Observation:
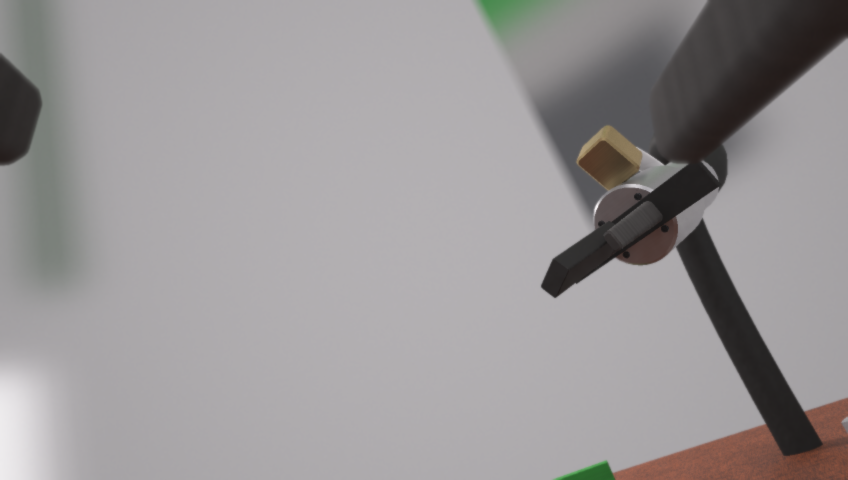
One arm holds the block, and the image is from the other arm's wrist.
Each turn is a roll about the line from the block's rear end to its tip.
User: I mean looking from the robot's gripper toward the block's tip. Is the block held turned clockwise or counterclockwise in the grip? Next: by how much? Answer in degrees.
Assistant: 22 degrees clockwise
